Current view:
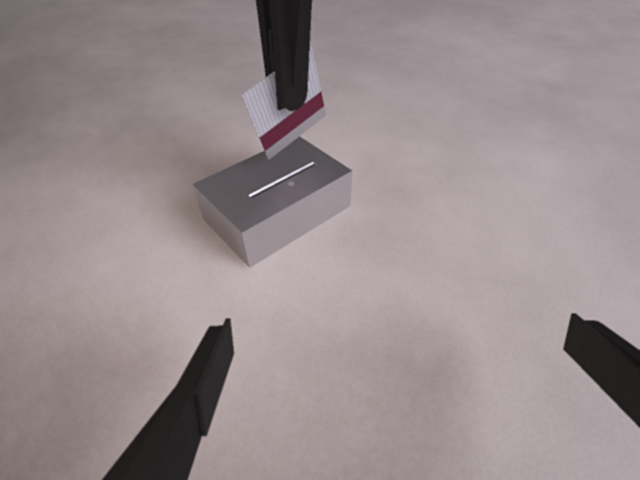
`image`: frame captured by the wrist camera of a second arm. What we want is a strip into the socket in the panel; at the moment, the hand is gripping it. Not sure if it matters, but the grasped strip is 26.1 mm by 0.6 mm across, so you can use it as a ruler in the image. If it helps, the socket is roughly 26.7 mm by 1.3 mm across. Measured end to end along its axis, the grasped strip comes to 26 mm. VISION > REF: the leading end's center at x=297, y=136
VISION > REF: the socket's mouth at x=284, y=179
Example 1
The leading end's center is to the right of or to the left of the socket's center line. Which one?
right
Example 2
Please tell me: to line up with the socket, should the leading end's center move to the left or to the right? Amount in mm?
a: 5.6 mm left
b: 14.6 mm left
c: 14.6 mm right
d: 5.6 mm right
a
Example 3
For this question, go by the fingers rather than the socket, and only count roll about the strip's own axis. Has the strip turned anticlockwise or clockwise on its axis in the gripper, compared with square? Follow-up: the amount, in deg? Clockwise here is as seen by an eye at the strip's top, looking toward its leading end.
0°
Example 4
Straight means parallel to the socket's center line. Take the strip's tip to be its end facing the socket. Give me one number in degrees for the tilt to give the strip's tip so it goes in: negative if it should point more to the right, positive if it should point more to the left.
+11°
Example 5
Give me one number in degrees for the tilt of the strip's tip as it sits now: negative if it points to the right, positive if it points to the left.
-11°
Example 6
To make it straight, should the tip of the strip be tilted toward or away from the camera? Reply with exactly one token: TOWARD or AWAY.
TOWARD
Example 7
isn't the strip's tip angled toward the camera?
no
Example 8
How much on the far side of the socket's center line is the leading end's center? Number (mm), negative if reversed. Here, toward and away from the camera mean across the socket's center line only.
10.9
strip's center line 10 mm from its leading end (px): x=290, y=113
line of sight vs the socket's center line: 52°
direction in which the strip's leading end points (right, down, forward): [0.18, 0.51, 0.84]
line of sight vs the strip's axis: 48°
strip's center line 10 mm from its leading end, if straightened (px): x=296, y=109
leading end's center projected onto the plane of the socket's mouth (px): x=299, y=159
